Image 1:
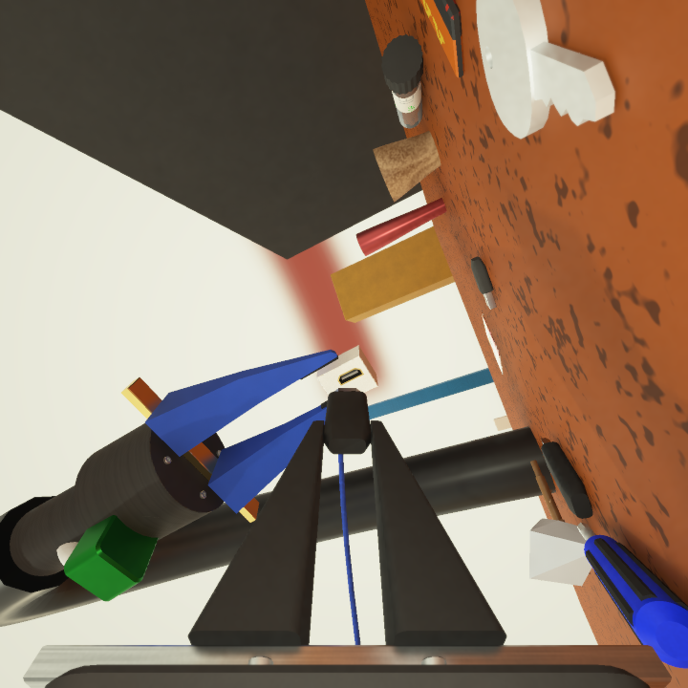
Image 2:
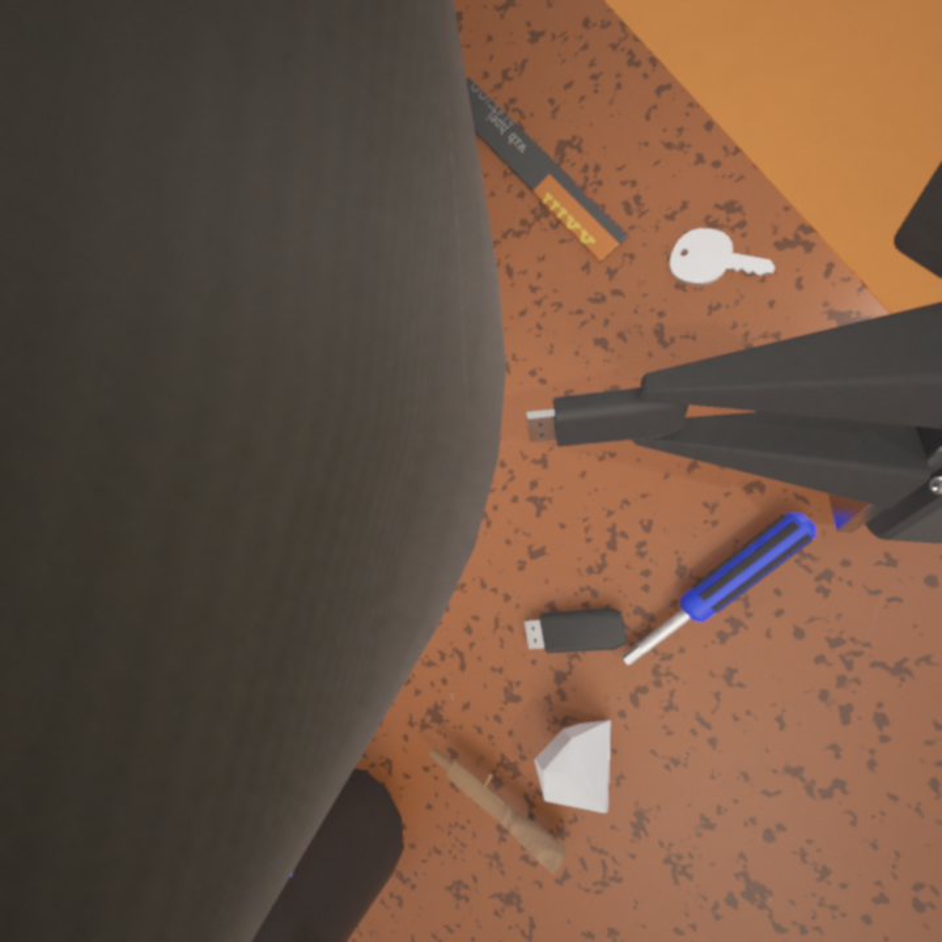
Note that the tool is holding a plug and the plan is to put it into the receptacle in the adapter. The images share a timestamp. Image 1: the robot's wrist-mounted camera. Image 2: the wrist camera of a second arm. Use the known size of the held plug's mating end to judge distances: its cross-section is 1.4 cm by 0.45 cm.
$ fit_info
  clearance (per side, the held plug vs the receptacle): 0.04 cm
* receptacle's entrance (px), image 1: (349, 375)
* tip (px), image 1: (347, 391)
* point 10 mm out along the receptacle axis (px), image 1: (349, 384)
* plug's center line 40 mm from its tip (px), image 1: (347, 433)
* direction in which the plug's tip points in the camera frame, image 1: [0.00, -0.33, 0.95]
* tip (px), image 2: (528, 425)
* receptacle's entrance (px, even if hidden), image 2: (455, 440)
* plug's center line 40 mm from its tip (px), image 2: (651, 412)
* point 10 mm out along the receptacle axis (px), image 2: (482, 440)
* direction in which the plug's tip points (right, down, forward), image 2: [-0.98, 0.09, 0.18]
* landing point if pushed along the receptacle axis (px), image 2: (455, 427)
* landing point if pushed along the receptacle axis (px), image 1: (347, 369)
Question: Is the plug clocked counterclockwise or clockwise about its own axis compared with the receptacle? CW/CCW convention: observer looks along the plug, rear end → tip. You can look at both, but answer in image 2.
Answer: clockwise
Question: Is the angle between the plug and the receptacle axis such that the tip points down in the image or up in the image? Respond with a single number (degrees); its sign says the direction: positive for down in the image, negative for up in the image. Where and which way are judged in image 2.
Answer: 5
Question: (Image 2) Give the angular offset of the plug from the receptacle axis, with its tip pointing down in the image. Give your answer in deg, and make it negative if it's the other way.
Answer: 5
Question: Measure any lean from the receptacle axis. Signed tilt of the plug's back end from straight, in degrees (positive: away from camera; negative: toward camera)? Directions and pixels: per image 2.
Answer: +3°
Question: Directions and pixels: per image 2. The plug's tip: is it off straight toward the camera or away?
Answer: Toward, by 3°.
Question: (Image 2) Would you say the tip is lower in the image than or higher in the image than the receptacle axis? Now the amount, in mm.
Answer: higher, 5 mm
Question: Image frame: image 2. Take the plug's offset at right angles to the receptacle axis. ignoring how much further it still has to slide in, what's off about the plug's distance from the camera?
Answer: it's too far
